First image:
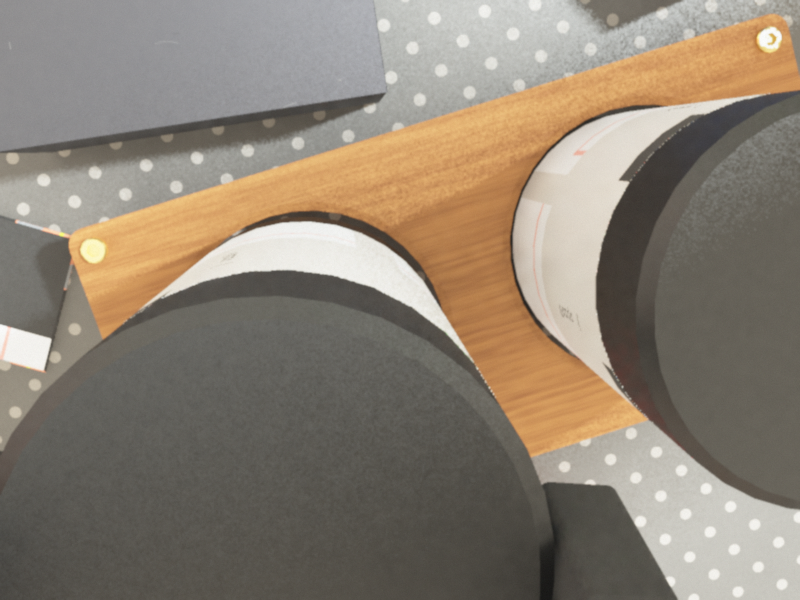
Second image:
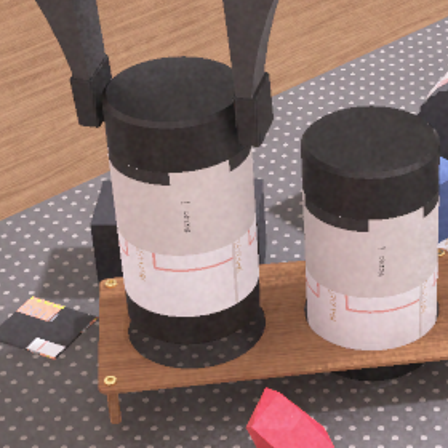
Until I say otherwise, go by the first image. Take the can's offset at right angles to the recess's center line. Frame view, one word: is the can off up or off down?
up

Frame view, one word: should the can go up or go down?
down

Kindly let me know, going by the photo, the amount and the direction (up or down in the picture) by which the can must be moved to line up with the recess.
Down, 1 mm

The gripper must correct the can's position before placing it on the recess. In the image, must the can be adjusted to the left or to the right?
To the right
